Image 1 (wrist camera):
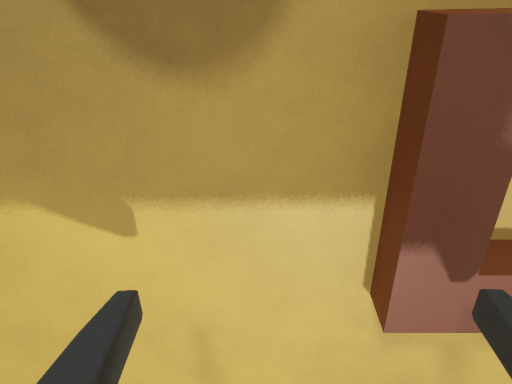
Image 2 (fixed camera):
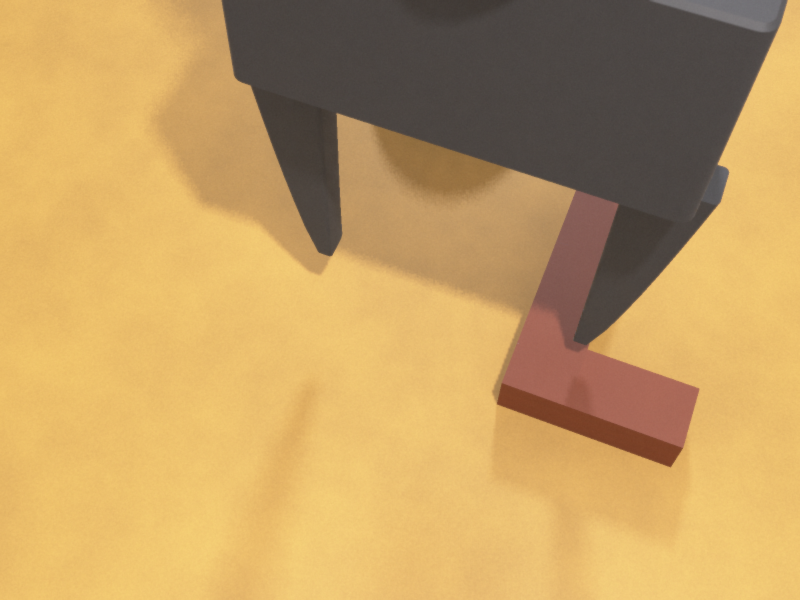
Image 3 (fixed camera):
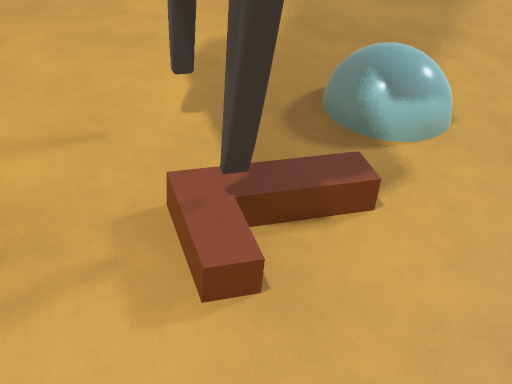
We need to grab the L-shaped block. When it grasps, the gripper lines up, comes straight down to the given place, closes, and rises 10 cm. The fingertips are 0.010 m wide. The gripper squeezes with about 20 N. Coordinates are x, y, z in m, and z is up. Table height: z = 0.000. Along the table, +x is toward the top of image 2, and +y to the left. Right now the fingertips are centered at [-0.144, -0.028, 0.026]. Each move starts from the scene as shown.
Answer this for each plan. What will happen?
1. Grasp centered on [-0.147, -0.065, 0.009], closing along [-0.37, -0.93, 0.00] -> It's held firmly, and lifts cleanly.
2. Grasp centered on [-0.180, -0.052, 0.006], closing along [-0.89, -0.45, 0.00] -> It slips out as the fingers close.
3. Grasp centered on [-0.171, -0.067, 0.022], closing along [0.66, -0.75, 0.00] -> The fingers miss it, and close on air.
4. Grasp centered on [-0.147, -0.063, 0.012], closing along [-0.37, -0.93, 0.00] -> It's held firmly, and lifts cleanly.
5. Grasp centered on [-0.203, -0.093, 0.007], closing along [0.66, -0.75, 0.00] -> A finger catches its edge, and pushes it aside.
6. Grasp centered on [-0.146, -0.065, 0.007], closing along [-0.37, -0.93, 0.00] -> It's held firmly, and lifts cleanly.
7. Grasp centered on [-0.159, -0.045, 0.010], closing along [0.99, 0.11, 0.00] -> It slips out as the fingers close.
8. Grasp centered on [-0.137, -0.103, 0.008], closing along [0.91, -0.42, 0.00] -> A finger hits the L-shaped block on the way in.
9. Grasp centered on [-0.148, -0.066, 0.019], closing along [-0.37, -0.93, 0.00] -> The fingers miss it, and close on air.
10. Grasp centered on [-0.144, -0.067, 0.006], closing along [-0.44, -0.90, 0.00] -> It's held firmly, and lifts cleanly.
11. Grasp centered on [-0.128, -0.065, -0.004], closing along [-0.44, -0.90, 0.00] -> A finger hits the table on the way in.
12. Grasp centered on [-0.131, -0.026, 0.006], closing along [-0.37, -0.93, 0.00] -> A finger hits the L-shaped block on the way in.
